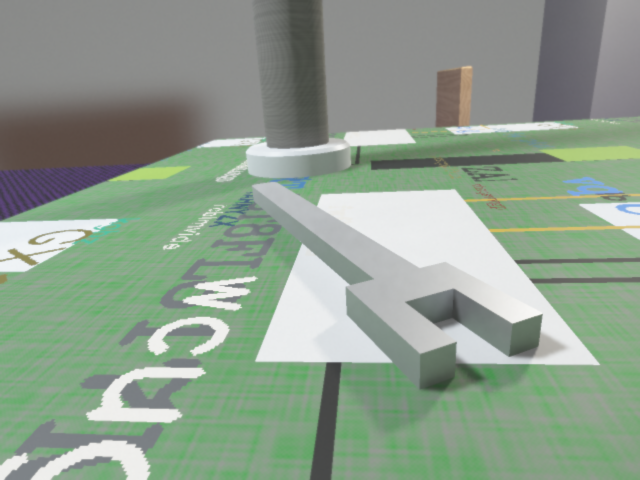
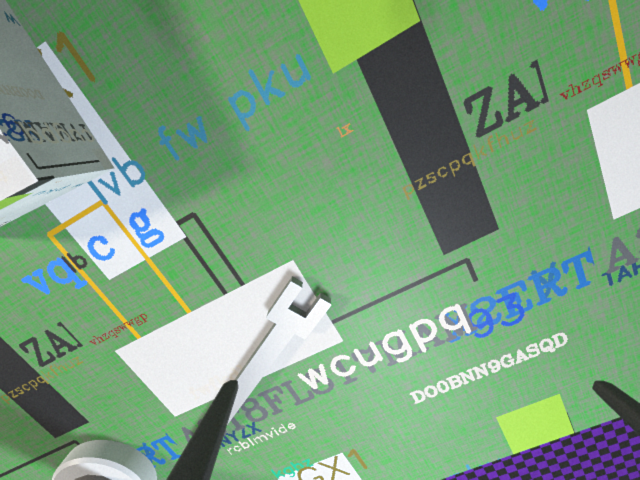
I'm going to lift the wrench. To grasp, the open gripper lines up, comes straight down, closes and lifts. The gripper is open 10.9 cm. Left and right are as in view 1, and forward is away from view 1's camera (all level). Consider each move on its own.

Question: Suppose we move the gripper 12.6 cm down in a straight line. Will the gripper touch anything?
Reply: No

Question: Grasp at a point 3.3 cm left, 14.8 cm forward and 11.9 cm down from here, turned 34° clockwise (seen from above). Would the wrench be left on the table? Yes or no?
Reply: Yes

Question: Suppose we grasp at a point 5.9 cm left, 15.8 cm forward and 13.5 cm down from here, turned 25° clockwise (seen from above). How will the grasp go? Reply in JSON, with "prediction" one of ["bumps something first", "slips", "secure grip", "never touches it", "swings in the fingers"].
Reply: {"prediction": "secure grip"}
